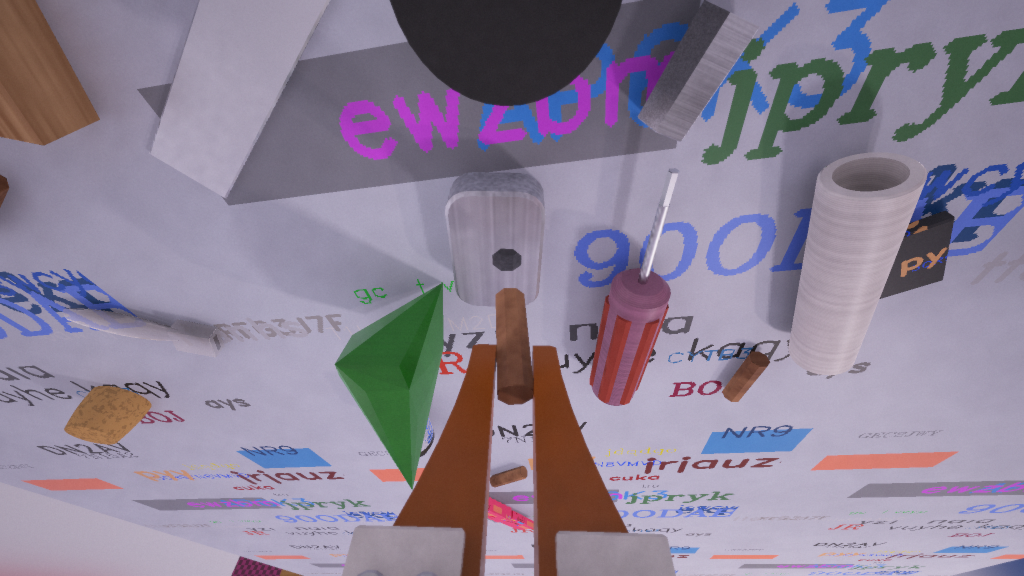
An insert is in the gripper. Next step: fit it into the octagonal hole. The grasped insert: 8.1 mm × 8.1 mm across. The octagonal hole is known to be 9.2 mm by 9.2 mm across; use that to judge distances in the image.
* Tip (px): (509, 297)
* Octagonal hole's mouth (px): (506, 260)
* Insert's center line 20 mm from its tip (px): (513, 353)
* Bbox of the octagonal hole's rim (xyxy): [492, 248, 521, 271]
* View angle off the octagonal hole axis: 40 degrees
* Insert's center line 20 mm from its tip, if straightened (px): (507, 356)
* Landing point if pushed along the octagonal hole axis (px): (511, 260)
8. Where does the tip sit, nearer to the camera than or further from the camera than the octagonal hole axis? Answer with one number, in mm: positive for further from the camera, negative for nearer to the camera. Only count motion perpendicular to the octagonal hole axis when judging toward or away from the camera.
0.2
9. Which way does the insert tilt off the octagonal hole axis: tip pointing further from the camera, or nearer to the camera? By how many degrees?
3 degrees further
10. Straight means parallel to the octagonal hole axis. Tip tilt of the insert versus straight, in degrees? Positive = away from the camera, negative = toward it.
+3°
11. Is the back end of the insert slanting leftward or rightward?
It slants rightward.
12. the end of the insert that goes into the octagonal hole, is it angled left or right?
left
